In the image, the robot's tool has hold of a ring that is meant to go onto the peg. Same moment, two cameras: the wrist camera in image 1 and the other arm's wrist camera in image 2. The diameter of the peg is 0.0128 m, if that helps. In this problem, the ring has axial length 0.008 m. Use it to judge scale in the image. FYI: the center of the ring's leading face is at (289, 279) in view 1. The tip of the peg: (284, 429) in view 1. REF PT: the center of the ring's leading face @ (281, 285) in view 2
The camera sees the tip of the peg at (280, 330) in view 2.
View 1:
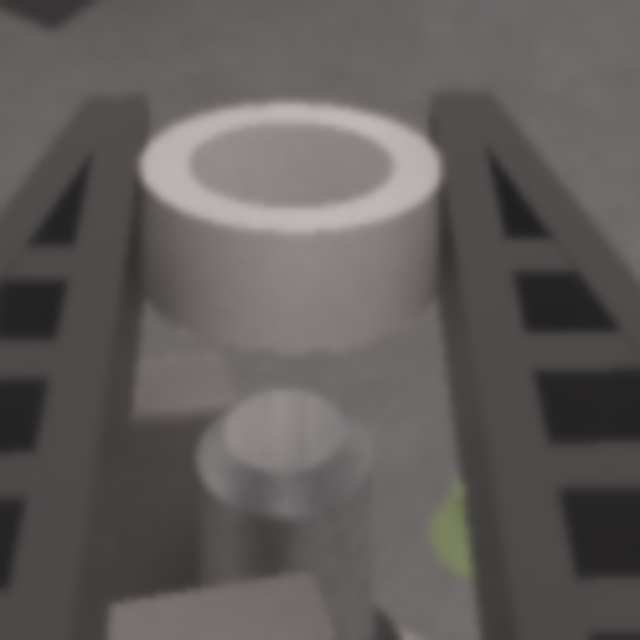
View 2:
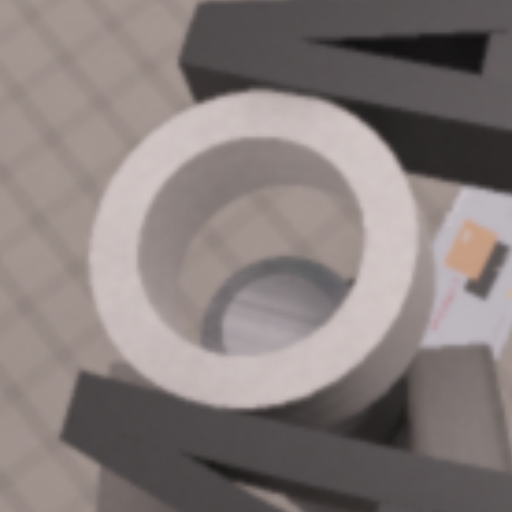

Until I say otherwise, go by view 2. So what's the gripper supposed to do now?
Tilt the ring's back end 7° to the right and 3° toward the bottom of the picture, pivoting on its leading end. Move the ring 1.7 mm to the left. Then guide it straight on.
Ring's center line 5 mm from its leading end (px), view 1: (290, 210)
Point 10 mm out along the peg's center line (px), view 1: (283, 306)
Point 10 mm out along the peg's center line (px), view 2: (262, 297)
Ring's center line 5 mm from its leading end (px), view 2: (262, 261)
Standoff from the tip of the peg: 13.2 mm
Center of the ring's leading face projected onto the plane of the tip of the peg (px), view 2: (303, 329)
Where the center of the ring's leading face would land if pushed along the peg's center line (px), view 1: (290, 445)
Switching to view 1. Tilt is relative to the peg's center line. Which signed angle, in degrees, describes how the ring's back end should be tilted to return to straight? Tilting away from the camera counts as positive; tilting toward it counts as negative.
-7°
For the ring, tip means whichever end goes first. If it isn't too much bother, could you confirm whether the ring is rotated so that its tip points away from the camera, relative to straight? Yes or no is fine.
No
